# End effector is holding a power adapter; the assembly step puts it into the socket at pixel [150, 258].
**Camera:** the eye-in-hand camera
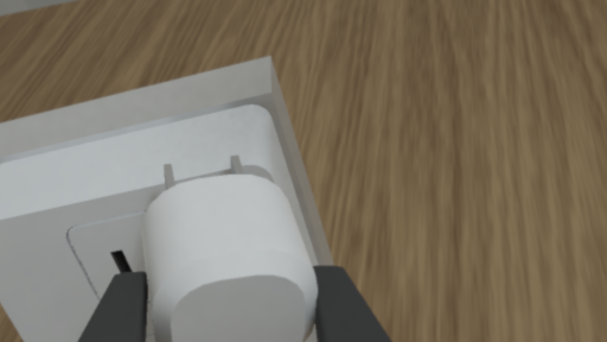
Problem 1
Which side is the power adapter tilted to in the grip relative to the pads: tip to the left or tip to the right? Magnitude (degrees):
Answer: left, 9 degrees
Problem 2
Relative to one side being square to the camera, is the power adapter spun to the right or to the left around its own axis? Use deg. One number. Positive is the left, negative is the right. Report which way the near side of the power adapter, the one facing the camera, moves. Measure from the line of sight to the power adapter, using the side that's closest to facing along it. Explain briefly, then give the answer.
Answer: Across its tip, its midline runs from (164,176) to (238,166)
Square to the camera, that would run from (165,180) to (237,162)
So it's rolled about 8° to the right
Answer: -8
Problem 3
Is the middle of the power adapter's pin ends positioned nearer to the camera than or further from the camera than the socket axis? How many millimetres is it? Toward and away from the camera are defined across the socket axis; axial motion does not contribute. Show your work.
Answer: Tip at (201,171), socket at (150,258)
Gap along the axis ≈ 3.1 mm
Pushed straight in, it lands at (202,162)
Its miss has a component of 102.1 px nearer to the camera
Scale that way ≈ 3.87 px/mm
Offset = 102.1 / 3.87 = 26.4 mm
Answer: nearer, 26.4 mm
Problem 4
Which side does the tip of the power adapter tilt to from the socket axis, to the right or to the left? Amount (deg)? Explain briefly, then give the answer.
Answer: Tip at (201,171)
30 mm back along its center line: (229,286)
If it were straight, that would be at (190,283)
The difference has a component of 39.4 px to the right
At about 6.29 px/mm, that's 39.4 / 6.29 = 6.3 mm
Its back end leans asin(6.3 / 30) = 12° that way, so its tip points to the left
Answer: left, 12 degrees
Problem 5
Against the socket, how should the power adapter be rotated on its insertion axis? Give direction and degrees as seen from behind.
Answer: Anticlockwise 15°
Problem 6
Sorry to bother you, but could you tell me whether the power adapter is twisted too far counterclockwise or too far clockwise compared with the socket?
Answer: Clockwise
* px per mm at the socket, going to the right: 4.8
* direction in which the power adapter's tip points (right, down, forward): [-0.15, -0.56, 0.81]
